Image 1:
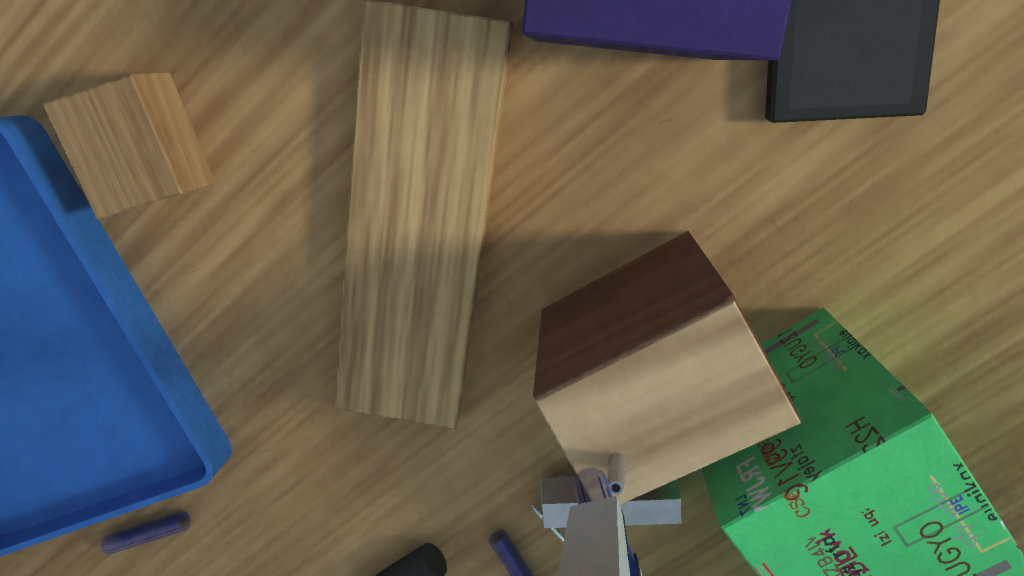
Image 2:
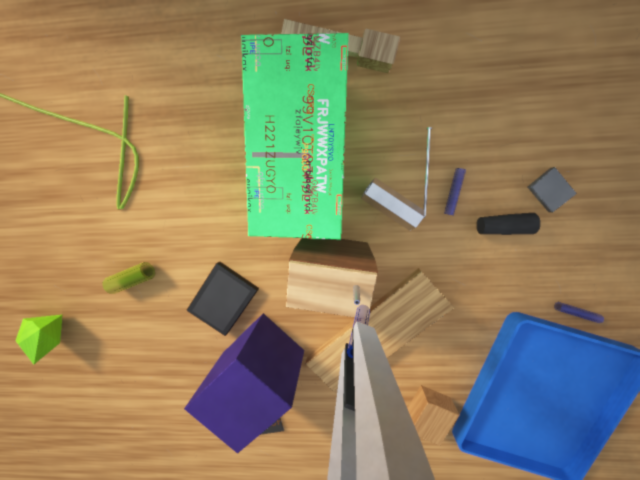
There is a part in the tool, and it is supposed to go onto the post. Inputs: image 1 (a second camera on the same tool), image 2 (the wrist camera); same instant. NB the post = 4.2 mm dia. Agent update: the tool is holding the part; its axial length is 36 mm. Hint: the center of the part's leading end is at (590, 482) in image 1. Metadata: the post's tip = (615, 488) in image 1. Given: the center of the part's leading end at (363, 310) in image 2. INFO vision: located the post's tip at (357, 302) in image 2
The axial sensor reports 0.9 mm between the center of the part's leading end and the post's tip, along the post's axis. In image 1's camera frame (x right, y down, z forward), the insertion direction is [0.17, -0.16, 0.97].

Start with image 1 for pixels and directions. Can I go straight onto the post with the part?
Not yet. Swing the part's back end 10° to the left, pivoting on its leading end. Shift the part 0.56 cm to the right and 0.09 cm away from the viewer. Then slide it straight on.
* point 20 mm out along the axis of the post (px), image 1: (613, 533)
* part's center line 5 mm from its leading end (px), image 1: (593, 492)
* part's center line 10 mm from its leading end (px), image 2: (361, 320)
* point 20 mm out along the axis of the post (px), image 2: (358, 326)
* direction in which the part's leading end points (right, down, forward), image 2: [0.24, -0.28, 0.93]
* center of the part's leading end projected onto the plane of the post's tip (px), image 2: (363, 309)
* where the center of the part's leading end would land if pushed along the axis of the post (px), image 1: (590, 481)

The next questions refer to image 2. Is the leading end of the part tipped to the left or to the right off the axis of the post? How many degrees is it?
8° right

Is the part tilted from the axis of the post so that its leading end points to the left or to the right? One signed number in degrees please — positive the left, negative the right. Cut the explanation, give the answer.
-8
